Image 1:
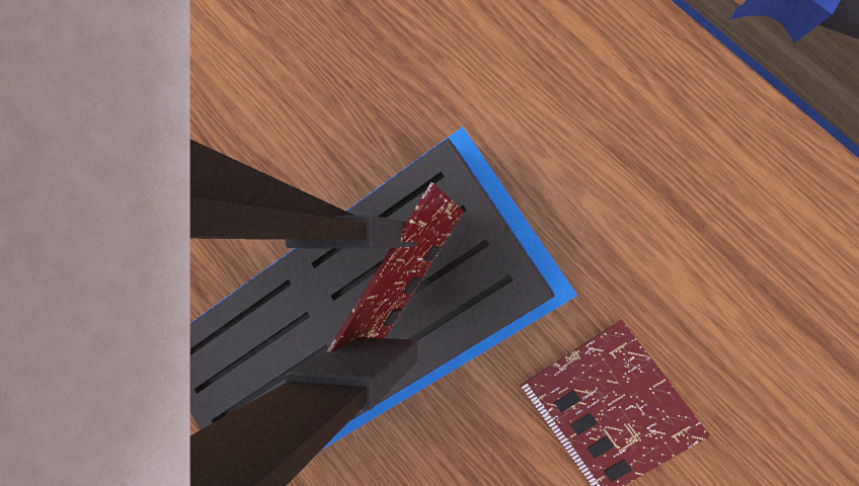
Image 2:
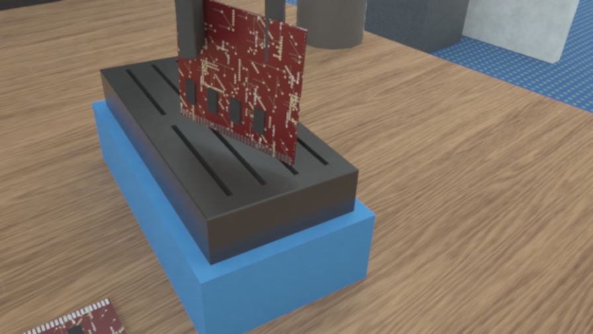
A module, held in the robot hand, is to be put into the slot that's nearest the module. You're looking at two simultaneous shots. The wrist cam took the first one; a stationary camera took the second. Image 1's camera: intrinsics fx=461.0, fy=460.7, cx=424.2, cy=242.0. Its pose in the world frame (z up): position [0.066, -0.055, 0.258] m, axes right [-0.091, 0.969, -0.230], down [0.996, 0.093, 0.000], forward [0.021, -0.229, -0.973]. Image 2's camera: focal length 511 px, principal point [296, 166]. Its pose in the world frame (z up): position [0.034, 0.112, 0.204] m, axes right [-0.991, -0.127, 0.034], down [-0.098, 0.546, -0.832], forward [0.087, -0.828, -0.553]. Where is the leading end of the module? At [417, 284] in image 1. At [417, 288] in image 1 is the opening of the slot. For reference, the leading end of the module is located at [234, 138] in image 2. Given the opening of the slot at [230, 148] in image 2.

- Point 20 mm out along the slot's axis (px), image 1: [404, 293]
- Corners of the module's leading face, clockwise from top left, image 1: [459, 213], [462, 215], [376, 353], [373, 351]
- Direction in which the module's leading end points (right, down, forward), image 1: [0.20, 0.05, 0.98]
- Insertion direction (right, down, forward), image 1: [0.23, 0.00, 0.97]
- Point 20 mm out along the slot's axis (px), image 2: [229, 112]
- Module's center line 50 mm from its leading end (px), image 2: [236, 40]
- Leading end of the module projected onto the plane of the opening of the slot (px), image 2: [235, 150]
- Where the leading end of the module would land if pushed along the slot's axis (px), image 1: [421, 282]
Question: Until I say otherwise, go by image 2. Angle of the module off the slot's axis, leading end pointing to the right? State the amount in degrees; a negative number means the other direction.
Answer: -3
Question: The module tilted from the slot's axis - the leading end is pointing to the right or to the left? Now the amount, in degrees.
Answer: Left, 3°
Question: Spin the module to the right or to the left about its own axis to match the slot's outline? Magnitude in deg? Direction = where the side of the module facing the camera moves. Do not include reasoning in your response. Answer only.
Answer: Left, 25°
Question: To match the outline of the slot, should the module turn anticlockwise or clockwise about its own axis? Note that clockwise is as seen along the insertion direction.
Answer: Clockwise
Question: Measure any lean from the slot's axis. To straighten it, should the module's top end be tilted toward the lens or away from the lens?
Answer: Away from the lens, 2 degrees.
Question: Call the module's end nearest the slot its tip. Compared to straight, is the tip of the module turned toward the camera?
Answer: No
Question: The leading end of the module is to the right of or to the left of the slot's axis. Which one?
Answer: Right
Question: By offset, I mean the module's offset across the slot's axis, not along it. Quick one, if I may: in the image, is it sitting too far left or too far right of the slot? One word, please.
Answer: right
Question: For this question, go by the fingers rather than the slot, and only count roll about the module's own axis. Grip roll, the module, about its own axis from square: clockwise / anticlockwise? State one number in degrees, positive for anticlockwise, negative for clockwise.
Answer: -32
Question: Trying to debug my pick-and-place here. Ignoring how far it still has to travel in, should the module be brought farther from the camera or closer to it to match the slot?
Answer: Farther
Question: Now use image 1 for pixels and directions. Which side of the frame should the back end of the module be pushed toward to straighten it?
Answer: Left
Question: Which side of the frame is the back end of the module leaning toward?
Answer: Right
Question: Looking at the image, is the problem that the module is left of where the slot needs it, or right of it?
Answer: It's right of it.
